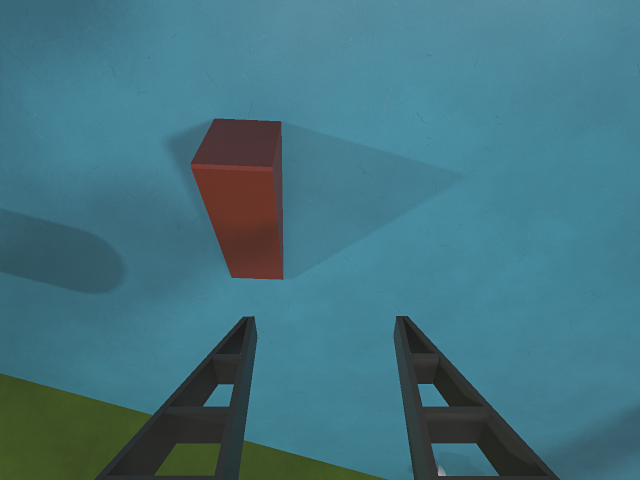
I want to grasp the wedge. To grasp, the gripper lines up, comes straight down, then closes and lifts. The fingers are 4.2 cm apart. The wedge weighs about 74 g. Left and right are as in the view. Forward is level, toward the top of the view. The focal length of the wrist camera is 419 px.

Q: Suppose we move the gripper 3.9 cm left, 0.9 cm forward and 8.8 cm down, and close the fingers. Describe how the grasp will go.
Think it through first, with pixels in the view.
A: Open fingertips: (193, 164) and (285, 163)
Their height above the table: 2.2 cm
Way in: clear.
The fingers overlap it by 2.2 cm from their tips.
Width at the pads: 3.2 cm
Once gripped, the pads press on it head-on.
Weight: about 74 g
Center of mass: (248, 200), 2.4 cm horizontally from the middle of where it's gripped
The pads can hold that.
Answer: It's held firmly, and lifts cleanly.

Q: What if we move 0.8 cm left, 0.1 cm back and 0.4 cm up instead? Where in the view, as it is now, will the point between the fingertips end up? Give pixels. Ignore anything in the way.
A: (297, 338)

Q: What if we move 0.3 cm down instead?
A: (325, 319)

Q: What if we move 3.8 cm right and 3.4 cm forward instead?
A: (478, 236)

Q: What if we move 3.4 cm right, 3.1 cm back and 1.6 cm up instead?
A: (433, 431)

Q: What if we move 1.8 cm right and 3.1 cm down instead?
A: (373, 259)

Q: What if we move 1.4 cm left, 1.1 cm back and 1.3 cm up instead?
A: (279, 385)

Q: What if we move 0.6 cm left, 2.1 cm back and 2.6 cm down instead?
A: (309, 310)

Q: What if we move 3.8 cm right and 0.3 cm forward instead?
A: (452, 320)
